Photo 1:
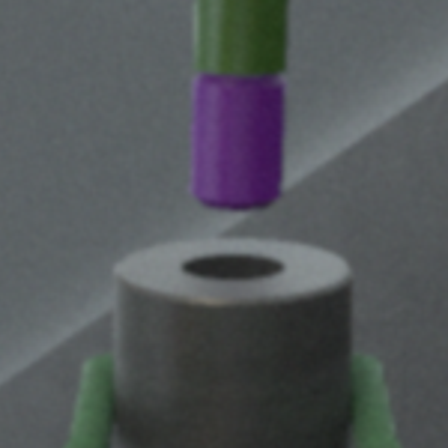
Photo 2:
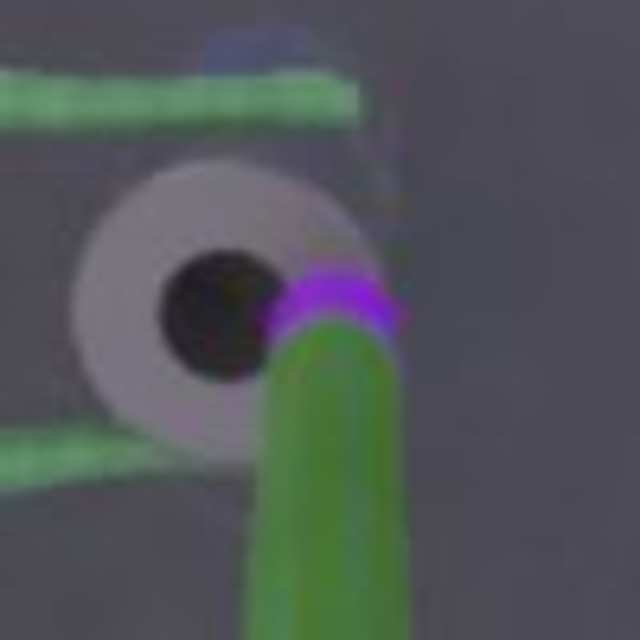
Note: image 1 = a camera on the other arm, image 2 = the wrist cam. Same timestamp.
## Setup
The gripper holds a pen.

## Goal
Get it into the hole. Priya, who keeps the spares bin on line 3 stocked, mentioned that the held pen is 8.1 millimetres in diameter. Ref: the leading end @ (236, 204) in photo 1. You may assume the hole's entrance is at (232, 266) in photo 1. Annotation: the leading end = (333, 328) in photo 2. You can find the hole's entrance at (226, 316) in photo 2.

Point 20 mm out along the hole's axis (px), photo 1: (232, 33)
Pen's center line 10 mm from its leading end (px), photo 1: (239, 92)
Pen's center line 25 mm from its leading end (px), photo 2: (331, 436)
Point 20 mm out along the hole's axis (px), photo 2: (207, 389)
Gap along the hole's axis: 3.8 mm
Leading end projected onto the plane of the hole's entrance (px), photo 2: (335, 315)
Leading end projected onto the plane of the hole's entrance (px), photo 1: (236, 246)
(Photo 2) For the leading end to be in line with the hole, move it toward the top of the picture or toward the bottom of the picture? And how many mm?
0.1 mm down
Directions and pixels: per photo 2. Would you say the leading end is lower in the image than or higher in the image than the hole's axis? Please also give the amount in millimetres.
0.1 mm higher
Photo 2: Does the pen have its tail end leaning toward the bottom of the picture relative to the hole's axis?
Yes
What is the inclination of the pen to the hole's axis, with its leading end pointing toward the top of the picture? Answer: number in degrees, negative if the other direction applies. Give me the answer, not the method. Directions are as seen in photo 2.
1.5
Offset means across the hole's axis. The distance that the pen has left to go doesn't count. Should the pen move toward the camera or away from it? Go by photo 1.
toward
